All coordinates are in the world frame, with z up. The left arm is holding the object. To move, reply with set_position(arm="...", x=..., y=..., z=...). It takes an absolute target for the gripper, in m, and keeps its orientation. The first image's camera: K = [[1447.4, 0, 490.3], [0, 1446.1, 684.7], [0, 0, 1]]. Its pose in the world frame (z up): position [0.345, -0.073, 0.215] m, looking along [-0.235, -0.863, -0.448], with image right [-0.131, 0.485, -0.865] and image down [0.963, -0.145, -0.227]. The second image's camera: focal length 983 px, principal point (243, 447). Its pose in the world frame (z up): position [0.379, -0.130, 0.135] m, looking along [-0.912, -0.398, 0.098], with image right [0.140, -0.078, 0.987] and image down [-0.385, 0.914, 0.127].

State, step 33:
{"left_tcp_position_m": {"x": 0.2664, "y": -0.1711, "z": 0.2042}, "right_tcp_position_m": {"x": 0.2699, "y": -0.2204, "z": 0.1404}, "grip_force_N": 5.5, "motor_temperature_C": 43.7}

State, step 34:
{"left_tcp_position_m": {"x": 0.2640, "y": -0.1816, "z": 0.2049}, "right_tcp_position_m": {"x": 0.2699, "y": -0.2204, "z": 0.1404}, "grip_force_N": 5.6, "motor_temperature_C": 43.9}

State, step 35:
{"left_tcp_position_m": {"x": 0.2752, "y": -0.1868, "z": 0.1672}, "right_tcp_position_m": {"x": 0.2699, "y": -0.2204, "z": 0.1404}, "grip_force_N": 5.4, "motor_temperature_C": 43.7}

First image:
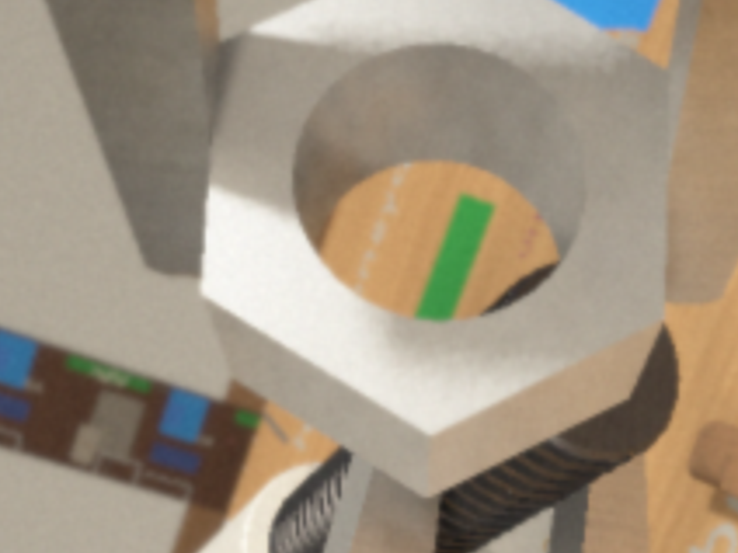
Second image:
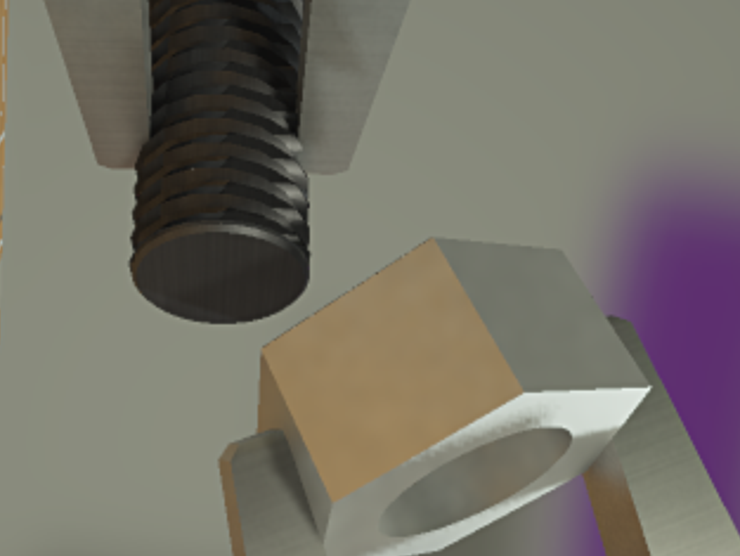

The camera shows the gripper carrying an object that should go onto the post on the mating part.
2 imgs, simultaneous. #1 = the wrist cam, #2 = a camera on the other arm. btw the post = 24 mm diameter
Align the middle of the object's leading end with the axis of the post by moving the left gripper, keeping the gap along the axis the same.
set_position(arm="left", x=0.2724, y=-0.1852, z=0.1448)
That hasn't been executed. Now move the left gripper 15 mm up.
set_position(arm="left", x=0.2752, y=-0.1868, z=0.1822)
